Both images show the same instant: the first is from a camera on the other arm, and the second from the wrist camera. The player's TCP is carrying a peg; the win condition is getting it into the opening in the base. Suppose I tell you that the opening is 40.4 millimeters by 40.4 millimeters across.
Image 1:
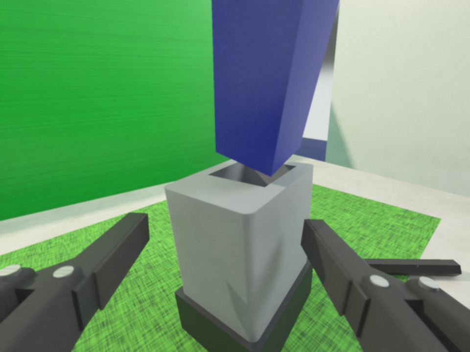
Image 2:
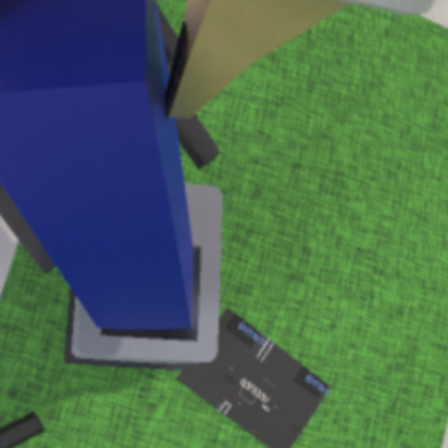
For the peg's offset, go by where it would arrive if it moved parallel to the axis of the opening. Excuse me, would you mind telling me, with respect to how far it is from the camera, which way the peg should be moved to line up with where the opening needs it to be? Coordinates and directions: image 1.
Farther from the camera

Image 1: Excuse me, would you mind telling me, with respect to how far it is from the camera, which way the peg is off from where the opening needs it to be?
Too near the camera

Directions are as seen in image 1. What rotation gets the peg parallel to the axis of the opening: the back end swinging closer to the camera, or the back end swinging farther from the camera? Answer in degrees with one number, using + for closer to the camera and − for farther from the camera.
-19

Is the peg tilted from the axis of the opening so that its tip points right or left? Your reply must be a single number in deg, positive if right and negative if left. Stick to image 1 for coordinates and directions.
-7

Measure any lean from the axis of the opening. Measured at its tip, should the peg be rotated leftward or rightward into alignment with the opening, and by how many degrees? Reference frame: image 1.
Rightward, 7°
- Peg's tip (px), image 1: (258, 149)
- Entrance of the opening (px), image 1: (253, 170)
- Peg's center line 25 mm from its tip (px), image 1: (264, 108)
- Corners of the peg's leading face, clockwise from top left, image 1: (215, 152), (250, 129), (299, 147), (270, 177)
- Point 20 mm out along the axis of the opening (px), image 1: (252, 138)
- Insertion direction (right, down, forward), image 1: [0.06, 0.93, 0.35]
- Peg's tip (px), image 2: (146, 284)
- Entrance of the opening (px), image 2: (152, 290)
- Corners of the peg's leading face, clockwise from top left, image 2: (103, 243), (192, 241), (191, 328), (97, 328)
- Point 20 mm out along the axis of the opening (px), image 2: (160, 283)
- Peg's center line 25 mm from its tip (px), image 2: (137, 259)
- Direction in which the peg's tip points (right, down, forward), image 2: [0.22, 0.43, 0.87]
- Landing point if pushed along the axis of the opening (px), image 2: (141, 289)
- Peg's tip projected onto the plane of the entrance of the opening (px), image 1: (259, 171)
